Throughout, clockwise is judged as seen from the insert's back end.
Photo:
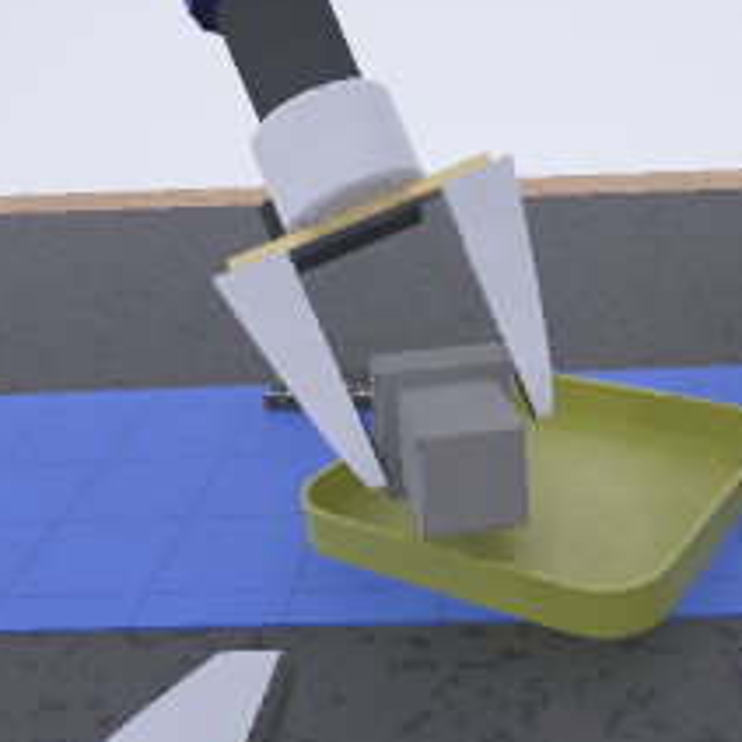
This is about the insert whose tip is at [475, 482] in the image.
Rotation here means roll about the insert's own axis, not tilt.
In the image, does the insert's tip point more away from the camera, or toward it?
toward

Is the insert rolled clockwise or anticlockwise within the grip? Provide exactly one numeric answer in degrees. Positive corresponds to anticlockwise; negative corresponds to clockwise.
17.6
